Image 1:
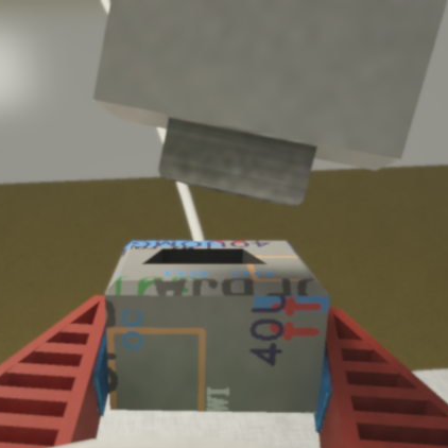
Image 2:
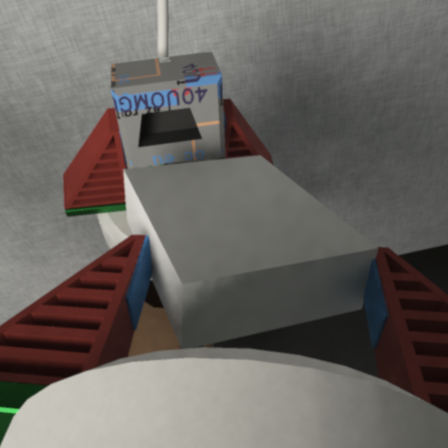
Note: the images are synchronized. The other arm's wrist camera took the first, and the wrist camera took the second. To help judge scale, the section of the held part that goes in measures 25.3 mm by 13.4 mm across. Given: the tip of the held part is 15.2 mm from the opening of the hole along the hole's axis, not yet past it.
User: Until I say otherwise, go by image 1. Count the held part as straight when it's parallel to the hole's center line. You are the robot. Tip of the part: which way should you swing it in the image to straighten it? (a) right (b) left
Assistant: a

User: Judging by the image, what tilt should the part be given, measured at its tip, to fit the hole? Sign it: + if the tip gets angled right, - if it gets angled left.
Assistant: 12°

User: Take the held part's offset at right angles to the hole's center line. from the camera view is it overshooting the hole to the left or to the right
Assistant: to the right

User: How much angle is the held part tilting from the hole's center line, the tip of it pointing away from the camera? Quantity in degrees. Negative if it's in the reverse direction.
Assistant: -10

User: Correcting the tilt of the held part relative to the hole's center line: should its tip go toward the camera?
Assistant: no

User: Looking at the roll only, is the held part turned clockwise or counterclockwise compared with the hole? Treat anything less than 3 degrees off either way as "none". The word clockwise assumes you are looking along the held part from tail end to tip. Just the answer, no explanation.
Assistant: clockwise

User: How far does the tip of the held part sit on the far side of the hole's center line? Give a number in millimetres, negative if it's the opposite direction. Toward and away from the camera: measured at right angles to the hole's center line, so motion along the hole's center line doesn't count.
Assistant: -13
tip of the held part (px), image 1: [229, 192]
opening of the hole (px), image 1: [203, 256]
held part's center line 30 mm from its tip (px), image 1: [270, 17]
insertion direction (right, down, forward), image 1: [0.01, 0.94, 0.35]
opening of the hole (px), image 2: [168, 127]
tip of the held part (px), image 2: [186, 177]
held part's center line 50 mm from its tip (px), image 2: [238, 242]
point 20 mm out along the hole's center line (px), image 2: [172, 154]
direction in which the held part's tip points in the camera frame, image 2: [-0.33, -0.50, 0.80]
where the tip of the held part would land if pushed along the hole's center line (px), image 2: [182, 156]
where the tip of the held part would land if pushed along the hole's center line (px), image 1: [227, 273]

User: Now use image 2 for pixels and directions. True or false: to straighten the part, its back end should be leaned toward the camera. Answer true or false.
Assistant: false
